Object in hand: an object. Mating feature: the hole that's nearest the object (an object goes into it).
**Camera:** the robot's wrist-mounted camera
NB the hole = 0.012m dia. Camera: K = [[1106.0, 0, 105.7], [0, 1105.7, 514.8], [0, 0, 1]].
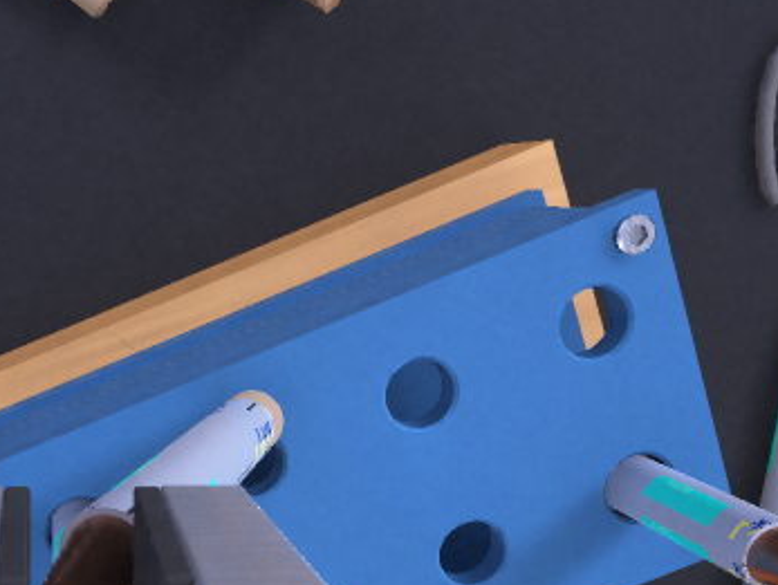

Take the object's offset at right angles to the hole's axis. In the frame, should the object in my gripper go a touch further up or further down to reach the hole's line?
down

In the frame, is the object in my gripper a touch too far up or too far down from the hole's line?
up

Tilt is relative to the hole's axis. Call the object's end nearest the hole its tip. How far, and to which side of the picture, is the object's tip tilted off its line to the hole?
21.0° to the right

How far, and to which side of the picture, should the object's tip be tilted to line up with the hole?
21.0° to the left

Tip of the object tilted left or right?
Right
